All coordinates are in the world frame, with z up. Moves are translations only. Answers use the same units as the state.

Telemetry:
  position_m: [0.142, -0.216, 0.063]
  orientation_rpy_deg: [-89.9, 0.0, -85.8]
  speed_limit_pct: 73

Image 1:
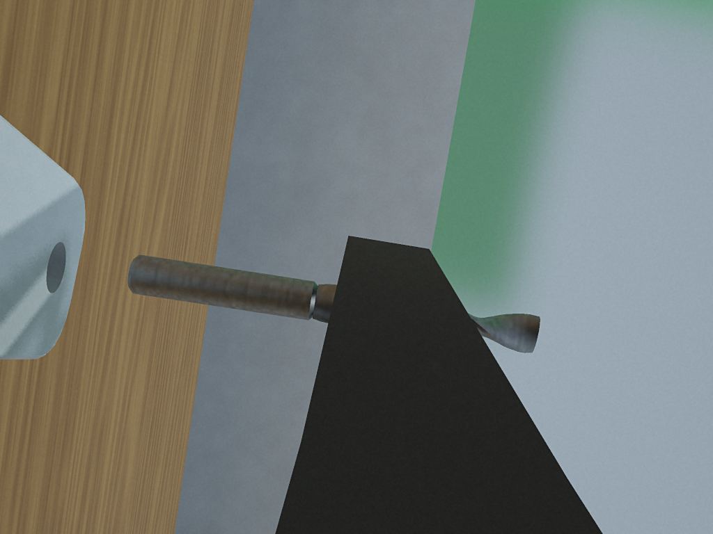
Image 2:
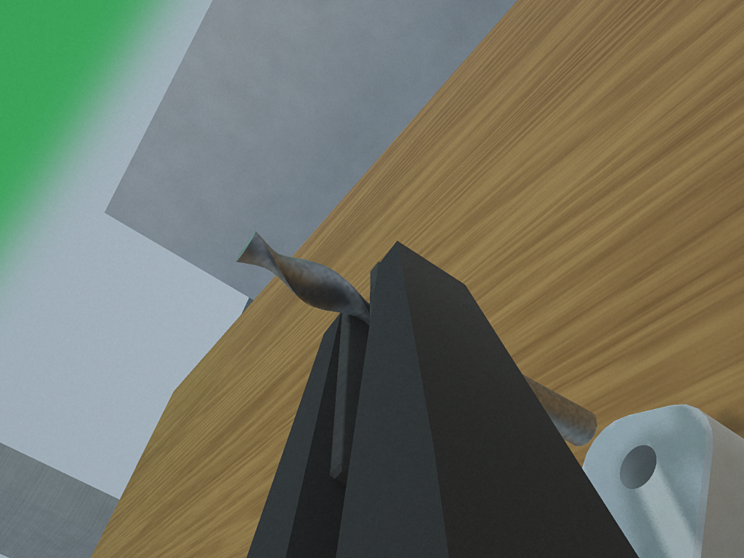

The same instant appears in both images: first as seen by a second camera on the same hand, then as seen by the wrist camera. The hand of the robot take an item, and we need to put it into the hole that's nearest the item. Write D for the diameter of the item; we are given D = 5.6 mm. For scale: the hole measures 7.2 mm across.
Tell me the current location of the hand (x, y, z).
[0.142, -0.216, 0.063]
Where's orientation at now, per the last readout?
[-89.9, 0.0, -85.8]
